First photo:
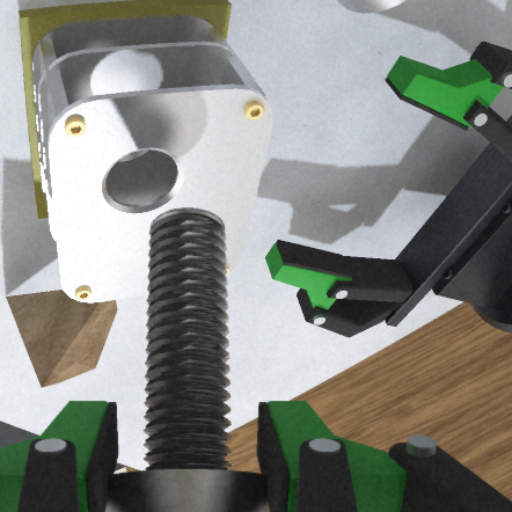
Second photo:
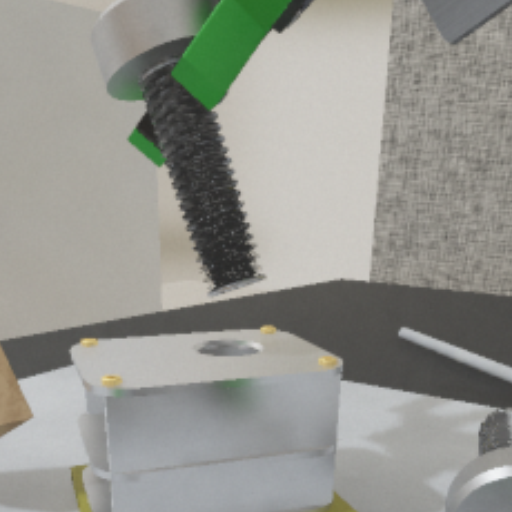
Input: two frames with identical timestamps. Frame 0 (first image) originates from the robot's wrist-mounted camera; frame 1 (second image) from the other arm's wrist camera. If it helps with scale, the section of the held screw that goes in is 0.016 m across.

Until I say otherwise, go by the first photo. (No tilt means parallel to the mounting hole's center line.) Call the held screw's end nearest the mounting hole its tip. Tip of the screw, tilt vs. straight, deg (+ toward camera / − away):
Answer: 9°
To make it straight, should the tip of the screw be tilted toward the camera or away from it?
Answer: The tip should be tilted 9° away from the camera.
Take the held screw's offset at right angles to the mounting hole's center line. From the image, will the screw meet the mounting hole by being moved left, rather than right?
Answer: Yes
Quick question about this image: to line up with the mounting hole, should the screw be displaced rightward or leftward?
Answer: It should be displaced leftward.
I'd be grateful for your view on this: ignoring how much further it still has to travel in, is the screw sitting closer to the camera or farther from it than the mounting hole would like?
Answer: farther
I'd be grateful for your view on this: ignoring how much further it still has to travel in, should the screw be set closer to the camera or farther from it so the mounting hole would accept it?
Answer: closer
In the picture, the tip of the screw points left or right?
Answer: right
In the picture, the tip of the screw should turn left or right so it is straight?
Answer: left
